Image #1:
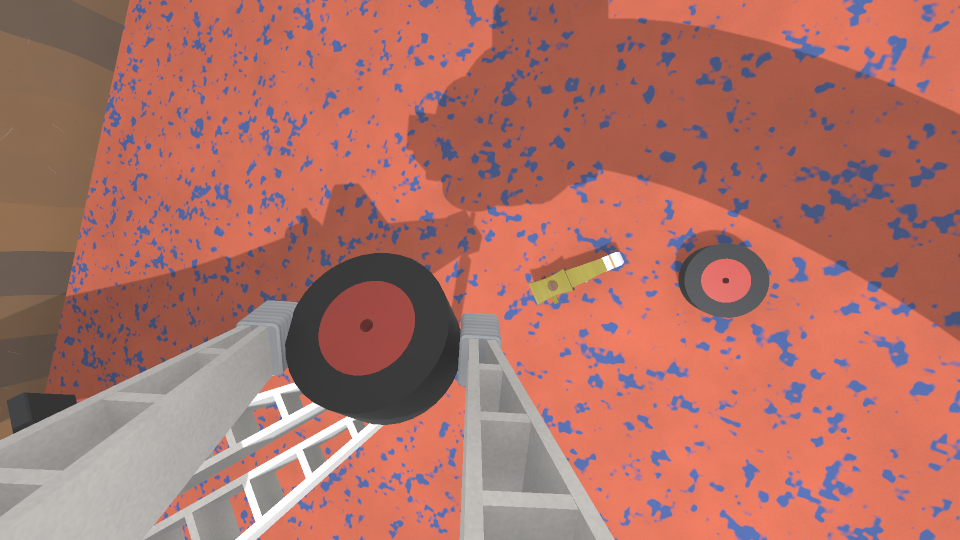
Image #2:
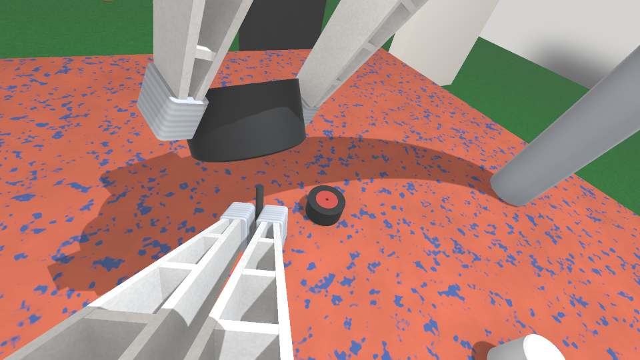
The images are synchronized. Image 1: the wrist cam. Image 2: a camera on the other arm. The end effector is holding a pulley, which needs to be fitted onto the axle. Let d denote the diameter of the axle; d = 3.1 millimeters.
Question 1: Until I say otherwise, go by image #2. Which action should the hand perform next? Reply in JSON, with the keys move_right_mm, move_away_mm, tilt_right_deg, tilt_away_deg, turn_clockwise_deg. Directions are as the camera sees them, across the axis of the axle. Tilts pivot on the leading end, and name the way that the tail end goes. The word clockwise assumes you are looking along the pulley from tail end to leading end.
{"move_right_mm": 3.5, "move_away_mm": -1.0, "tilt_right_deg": 12, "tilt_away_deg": -1, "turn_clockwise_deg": 0}
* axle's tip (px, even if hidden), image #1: (406, 365)
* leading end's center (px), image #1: (393, 350)
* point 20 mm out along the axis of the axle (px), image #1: (395, 360)
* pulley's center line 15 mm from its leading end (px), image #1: (375, 334)
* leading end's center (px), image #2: (251, 145)
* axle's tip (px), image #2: (260, 186)
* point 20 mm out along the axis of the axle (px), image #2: (261, 136)
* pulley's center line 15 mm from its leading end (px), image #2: (242, 104)
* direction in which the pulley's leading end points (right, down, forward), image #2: [0.11, 0.93, 0.36]
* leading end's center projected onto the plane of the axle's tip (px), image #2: (250, 185)
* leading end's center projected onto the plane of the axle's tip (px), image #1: (402, 356)
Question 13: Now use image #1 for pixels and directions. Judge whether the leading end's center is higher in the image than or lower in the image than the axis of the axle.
higher
